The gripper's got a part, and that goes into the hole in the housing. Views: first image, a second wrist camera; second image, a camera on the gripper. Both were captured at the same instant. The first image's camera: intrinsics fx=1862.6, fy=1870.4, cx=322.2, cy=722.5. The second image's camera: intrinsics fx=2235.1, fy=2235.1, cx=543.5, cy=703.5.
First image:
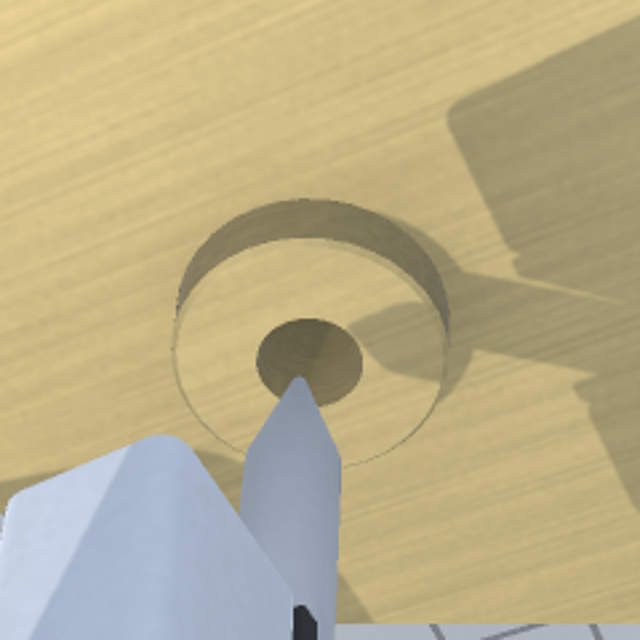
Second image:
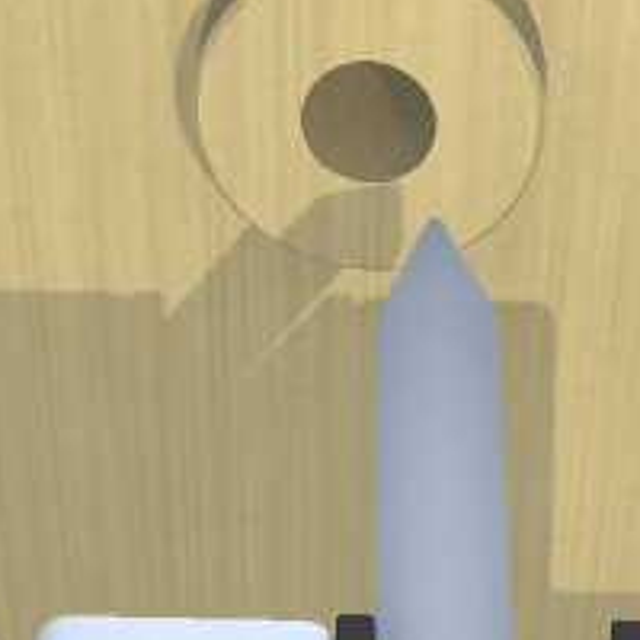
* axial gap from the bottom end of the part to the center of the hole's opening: 0.0077 m
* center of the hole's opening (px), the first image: (309, 363)

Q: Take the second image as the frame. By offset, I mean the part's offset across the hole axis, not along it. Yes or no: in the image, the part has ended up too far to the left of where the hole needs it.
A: No

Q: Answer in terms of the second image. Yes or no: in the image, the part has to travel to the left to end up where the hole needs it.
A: Yes
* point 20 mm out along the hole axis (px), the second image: (351, 335)
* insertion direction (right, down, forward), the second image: [-0.01, -0.70, 0.72]
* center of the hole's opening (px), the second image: (368, 123)
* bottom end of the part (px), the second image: (434, 224)
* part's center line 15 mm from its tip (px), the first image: (288, 526)

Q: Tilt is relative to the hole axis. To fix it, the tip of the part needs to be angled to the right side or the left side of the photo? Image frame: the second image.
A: It needs to be angled to the right side.

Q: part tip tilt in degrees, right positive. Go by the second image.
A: -2
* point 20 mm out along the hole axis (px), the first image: (297, 555)
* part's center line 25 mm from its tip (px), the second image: (441, 537)
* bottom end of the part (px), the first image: (299, 382)

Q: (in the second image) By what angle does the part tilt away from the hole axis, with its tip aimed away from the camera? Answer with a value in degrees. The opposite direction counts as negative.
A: -1
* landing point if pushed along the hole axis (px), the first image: (304, 314)
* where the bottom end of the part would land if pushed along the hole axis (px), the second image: (437, 149)

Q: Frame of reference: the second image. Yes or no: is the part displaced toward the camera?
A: No

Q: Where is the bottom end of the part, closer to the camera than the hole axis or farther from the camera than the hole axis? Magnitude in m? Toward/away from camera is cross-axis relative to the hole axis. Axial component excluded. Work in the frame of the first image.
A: closer, 0.0040 m

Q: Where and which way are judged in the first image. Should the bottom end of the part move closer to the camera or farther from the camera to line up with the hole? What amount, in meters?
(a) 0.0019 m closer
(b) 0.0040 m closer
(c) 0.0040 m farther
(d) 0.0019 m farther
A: c
